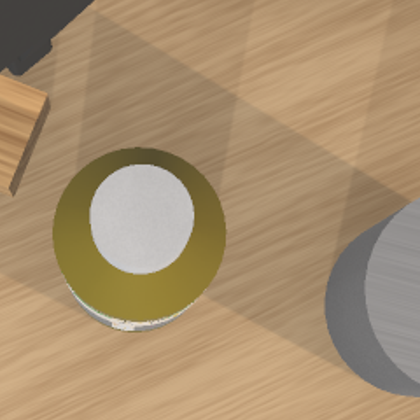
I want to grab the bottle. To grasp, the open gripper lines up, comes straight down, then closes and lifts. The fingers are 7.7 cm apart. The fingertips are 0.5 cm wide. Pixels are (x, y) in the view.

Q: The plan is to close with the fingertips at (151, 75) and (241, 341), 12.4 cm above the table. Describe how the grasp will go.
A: It slips out as the fingers close.
